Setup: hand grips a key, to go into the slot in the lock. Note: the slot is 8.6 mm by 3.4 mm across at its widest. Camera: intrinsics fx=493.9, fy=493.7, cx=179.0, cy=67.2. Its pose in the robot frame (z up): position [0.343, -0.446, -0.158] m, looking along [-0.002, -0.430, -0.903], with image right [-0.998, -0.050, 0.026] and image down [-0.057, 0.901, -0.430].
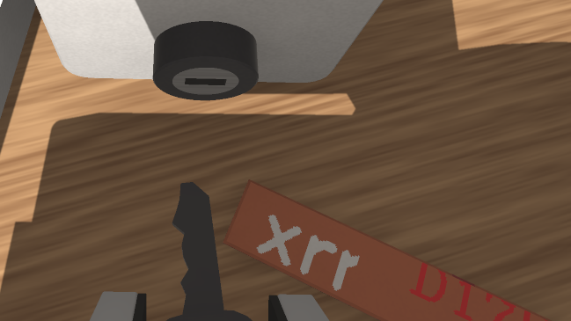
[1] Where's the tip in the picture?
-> (186, 184)
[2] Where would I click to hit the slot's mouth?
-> (205, 81)
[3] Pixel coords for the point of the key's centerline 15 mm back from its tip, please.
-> (195, 266)
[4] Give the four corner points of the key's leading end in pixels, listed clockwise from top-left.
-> (180, 183), (192, 181), (192, 185), (180, 186)
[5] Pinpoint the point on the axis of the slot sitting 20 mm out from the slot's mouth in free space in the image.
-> (206, 177)
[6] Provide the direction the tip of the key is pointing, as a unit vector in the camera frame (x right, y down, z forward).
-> [-0.11, -0.89, 0.45]
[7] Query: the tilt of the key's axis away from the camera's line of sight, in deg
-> 77°
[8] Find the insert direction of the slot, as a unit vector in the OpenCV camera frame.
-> [0.01, -0.90, 0.43]
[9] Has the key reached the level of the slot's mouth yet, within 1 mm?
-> No
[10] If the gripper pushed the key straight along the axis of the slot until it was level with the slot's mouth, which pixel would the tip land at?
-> (187, 86)
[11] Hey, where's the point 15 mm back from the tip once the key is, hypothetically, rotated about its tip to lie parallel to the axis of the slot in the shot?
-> (186, 267)
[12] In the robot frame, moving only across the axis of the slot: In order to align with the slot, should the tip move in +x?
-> No
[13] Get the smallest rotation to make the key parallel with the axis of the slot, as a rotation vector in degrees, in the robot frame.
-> [-2, 0, -7]
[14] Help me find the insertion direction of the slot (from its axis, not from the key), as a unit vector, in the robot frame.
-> [0.04, -1.00, 0.00]
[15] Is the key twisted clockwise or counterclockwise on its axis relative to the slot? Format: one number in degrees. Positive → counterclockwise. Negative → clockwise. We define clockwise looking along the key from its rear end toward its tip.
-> 1
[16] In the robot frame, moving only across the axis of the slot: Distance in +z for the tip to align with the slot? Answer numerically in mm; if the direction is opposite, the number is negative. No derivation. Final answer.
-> 2.5
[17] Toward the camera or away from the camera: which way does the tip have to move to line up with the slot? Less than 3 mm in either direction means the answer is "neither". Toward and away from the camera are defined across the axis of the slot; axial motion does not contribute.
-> neither
